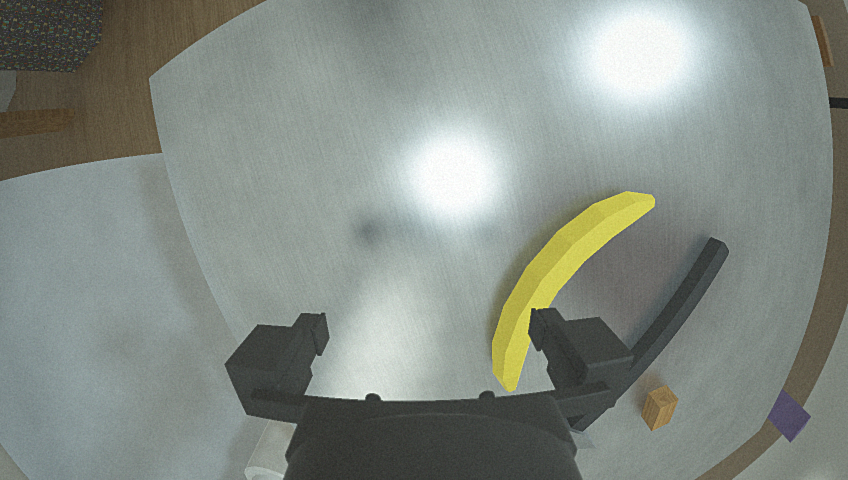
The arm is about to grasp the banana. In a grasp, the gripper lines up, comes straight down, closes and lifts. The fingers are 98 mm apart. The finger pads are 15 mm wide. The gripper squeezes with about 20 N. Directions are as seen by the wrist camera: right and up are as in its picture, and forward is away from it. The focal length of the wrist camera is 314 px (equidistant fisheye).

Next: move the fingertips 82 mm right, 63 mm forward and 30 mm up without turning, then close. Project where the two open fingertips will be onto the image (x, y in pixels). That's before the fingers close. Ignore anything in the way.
[475, 257] and [603, 252]

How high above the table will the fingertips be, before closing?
9 mm

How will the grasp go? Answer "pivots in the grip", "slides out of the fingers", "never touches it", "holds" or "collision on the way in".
holds
